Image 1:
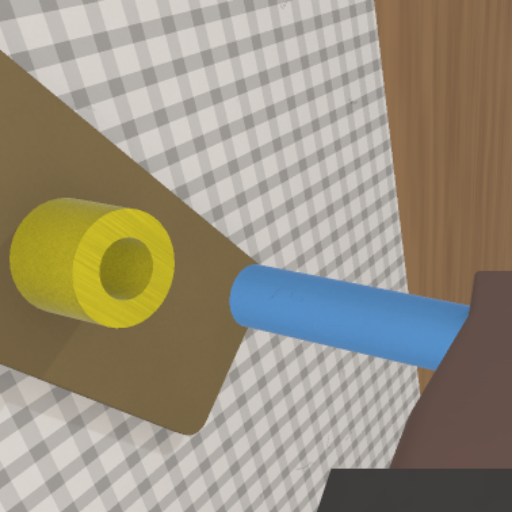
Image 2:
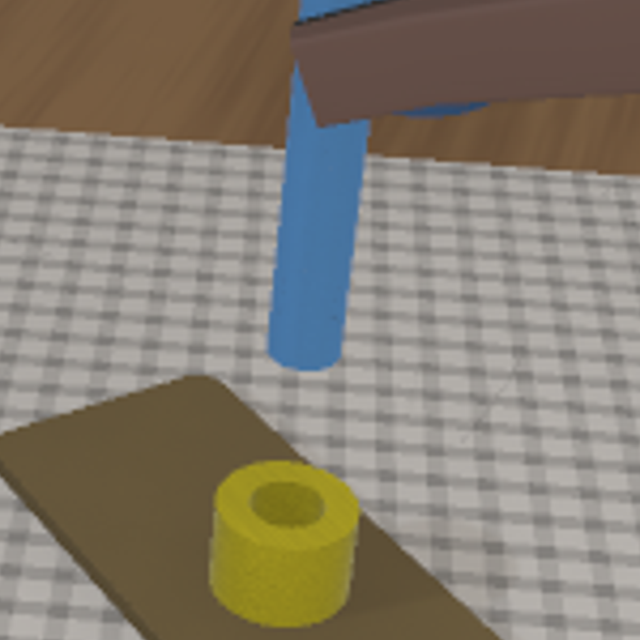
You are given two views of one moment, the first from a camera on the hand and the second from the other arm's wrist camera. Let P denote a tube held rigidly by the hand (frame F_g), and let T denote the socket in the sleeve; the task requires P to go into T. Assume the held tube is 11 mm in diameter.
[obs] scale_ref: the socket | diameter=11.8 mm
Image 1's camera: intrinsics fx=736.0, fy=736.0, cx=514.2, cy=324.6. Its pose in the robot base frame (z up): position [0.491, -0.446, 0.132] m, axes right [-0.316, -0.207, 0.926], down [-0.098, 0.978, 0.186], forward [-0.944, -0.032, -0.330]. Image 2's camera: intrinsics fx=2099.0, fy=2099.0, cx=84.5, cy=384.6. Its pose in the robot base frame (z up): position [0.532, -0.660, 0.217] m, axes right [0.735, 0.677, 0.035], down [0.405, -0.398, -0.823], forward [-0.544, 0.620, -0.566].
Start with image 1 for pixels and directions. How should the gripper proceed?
It's lined up and straight, so push it straight in.
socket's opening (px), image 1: (127, 269)
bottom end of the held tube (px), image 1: (252, 295)
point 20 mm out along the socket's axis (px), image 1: (212, 287)
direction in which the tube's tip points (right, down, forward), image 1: [-0.93, -0.19, 0.33]
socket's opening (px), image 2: (287, 504)
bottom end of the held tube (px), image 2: (303, 350)
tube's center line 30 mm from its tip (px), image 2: (323, 170)
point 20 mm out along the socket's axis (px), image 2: (299, 398)
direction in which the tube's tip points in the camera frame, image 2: [-0.03, 0.82, 0.57]
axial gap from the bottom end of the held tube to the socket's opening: 28.5 mm
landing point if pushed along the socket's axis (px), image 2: (286, 503)
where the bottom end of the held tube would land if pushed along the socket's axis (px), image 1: (128, 269)
